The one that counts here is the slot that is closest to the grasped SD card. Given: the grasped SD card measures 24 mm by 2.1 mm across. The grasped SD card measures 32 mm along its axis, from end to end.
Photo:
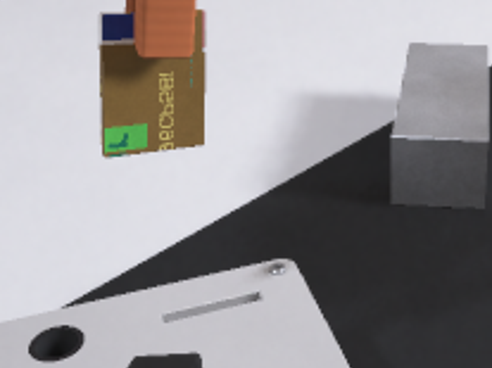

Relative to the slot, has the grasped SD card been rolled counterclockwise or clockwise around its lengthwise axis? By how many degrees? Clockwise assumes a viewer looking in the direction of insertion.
counterclockwise, 14 degrees
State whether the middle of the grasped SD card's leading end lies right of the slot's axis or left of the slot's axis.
left
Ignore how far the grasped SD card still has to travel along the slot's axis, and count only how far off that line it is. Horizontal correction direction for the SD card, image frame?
right
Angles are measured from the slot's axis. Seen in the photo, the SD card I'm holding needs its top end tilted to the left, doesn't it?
Yes
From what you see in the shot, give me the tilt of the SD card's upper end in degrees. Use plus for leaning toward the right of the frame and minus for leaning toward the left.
7°
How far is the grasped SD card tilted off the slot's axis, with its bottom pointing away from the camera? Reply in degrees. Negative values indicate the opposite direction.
-11
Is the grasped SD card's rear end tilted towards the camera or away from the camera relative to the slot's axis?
away
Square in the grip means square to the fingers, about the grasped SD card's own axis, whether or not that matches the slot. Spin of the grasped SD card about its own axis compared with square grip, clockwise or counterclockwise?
counterclockwise
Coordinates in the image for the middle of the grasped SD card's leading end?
(154, 150)
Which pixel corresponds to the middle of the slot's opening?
(212, 306)
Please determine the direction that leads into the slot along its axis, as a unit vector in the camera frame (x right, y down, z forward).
[0.01, 0.88, 0.47]
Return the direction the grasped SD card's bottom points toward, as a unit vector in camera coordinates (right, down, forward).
[-0.05, 0.96, 0.27]
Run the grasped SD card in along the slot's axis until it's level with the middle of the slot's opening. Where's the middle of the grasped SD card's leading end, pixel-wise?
(177, 313)
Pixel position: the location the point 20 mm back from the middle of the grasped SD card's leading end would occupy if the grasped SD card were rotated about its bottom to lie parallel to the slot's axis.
(143, 71)
